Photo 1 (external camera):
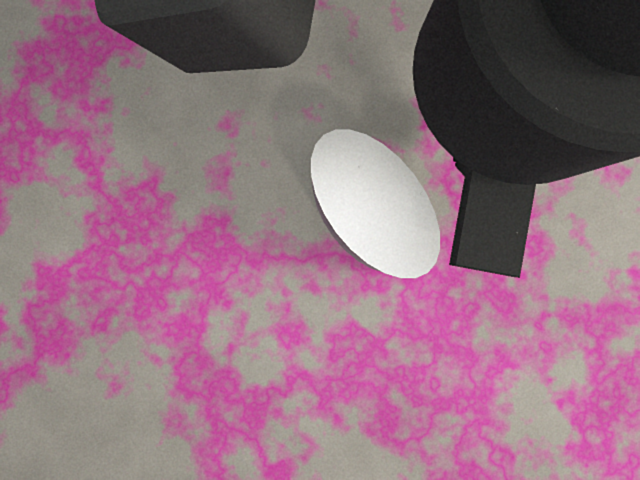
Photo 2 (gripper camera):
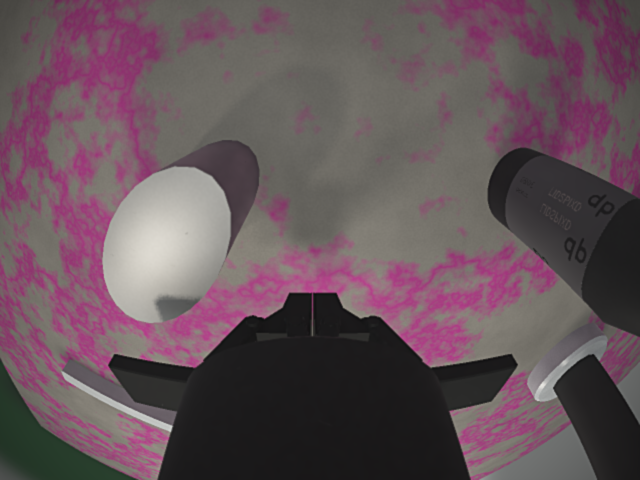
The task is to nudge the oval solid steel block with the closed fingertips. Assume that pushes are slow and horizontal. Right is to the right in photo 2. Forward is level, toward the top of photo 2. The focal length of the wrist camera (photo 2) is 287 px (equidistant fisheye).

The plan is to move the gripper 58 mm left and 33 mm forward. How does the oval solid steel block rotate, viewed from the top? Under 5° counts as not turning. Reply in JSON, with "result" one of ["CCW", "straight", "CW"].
{"result": "CW"}

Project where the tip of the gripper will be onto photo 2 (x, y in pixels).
(165, 232)

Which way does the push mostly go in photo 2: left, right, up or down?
left

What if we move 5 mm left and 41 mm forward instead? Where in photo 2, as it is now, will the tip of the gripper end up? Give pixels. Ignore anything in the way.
(295, 208)

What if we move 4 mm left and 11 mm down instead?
(304, 285)

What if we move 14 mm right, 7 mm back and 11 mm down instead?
(342, 296)

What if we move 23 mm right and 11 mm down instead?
(364, 283)

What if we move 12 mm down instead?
(312, 284)
